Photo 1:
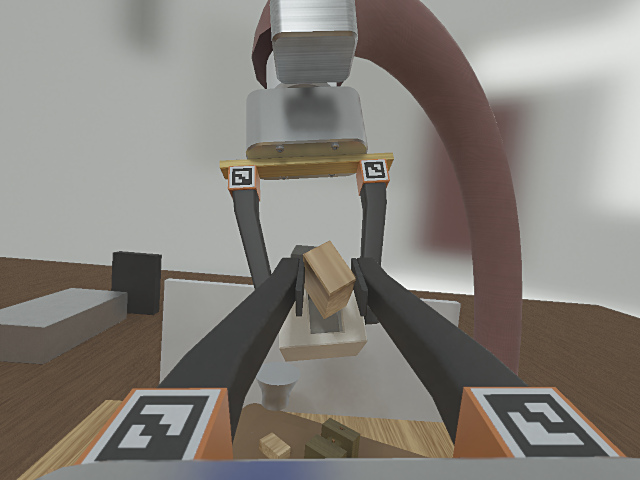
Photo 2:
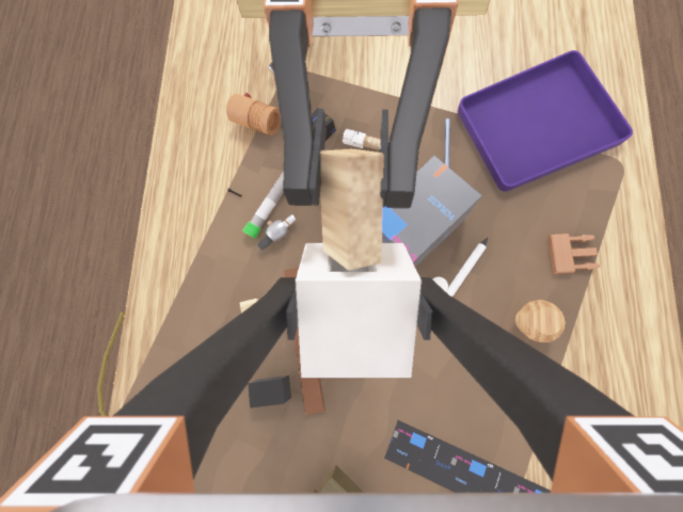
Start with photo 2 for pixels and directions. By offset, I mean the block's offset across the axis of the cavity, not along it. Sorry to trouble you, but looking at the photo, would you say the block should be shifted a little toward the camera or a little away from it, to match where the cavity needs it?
away
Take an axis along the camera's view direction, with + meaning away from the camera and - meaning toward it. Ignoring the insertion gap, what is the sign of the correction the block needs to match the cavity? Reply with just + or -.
+
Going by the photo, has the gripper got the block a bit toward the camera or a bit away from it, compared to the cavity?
A bit toward the camera, 6.0 mm.
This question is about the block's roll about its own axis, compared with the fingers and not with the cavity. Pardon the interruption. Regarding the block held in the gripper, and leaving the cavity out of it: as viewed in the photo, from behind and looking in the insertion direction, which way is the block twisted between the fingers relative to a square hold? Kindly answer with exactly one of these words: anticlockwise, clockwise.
anticlockwise
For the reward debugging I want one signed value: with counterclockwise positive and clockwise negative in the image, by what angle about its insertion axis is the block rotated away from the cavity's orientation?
26.7°
